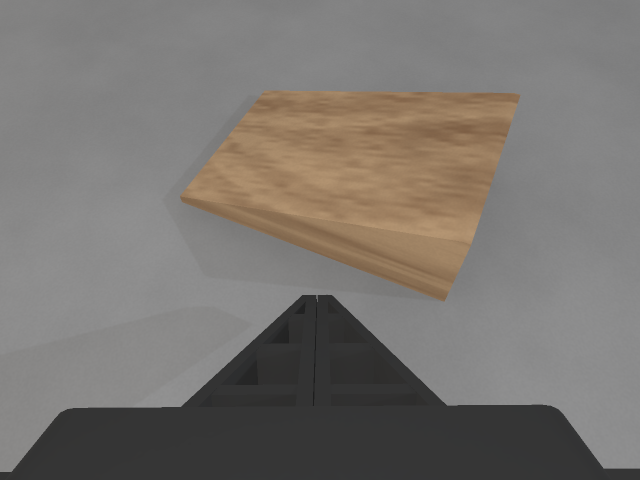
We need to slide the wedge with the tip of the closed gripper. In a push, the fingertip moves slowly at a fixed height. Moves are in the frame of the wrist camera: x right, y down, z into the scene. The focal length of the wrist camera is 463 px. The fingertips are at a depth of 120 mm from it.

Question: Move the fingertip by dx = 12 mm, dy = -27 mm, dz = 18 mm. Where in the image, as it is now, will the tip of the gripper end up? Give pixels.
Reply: (358, 207)

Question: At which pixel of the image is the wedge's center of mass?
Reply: (376, 173)

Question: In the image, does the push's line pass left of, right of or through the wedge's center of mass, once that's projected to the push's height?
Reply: Through it

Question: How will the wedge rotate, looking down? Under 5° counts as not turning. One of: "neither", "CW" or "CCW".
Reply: neither

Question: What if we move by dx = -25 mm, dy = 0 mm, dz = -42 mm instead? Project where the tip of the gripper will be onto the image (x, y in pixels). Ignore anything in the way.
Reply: (165, 342)

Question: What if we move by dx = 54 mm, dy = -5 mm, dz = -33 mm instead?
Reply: (601, 305)

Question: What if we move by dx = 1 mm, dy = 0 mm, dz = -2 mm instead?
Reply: (322, 307)

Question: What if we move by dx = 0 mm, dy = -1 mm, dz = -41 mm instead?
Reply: (315, 336)
